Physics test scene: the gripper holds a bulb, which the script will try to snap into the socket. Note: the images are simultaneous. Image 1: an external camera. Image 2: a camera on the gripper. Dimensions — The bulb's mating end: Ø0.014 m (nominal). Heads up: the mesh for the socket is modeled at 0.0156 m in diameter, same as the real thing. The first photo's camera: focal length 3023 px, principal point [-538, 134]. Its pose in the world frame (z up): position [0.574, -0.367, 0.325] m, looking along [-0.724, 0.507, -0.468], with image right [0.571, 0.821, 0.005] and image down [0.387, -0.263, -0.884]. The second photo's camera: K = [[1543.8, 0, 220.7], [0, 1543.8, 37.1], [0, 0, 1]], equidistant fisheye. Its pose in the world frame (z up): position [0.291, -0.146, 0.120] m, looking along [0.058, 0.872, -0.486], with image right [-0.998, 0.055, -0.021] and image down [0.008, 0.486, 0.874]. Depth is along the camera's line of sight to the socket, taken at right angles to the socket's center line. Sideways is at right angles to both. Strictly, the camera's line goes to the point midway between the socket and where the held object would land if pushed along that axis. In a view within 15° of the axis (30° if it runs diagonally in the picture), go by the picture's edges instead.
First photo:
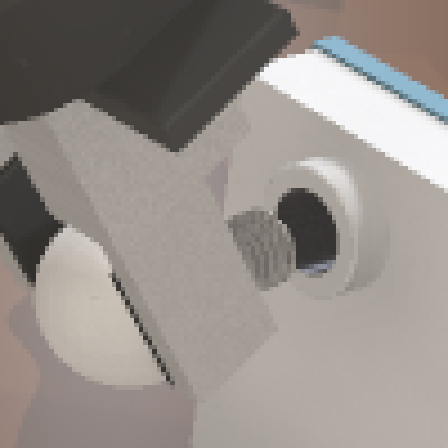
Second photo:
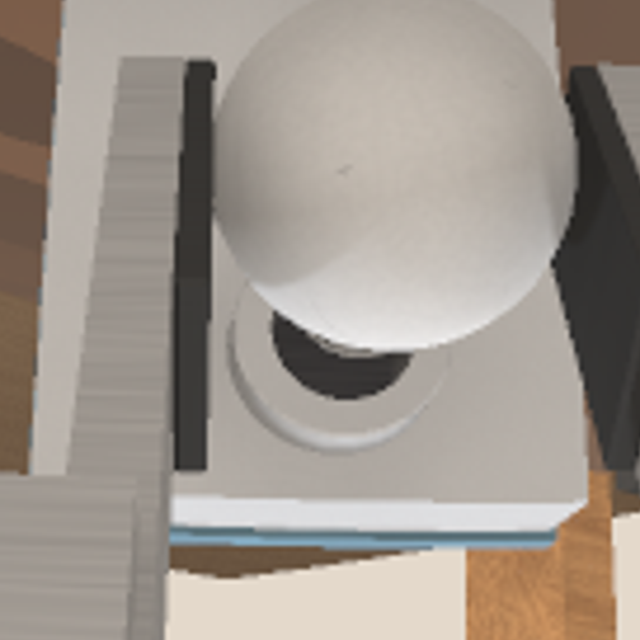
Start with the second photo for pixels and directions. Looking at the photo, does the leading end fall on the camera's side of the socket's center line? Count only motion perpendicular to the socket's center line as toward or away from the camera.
no
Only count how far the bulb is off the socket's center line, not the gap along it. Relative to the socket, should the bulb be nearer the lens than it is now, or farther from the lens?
Nearer
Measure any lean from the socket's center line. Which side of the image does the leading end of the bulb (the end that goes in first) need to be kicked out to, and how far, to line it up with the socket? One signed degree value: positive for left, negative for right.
3°
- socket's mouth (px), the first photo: [306, 231]
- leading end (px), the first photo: [267, 246]
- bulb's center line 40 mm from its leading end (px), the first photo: [89, 309]
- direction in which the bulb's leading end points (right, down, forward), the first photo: [0.86, -0.24, 0.46]
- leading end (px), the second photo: [358, 295]
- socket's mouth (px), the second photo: [344, 329]
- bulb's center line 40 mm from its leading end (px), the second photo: [404, 122]
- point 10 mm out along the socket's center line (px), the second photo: [359, 298]
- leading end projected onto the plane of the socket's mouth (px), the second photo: [346, 320]
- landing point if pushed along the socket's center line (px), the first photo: [304, 235]
